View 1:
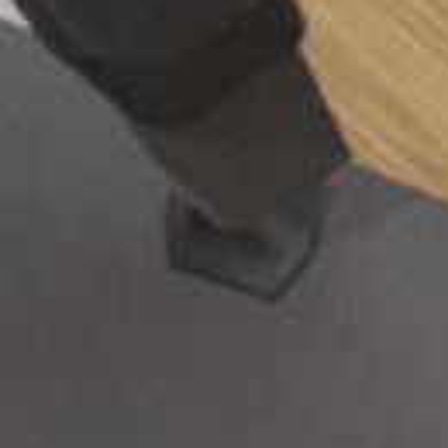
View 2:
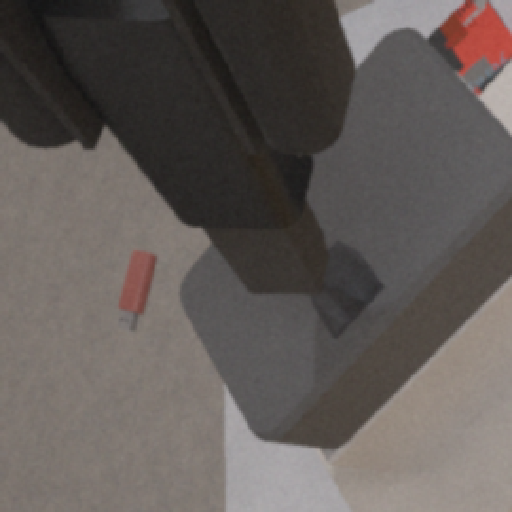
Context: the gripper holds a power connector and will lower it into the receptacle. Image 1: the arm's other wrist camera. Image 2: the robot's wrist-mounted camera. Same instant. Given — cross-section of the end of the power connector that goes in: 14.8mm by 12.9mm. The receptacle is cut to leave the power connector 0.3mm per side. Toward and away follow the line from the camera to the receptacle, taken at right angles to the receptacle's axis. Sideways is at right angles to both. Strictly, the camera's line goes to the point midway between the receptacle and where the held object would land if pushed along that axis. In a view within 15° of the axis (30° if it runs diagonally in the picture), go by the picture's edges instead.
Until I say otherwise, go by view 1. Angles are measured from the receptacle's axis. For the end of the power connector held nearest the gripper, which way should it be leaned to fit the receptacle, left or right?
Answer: right
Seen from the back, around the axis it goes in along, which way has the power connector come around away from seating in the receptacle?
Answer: Clockwise
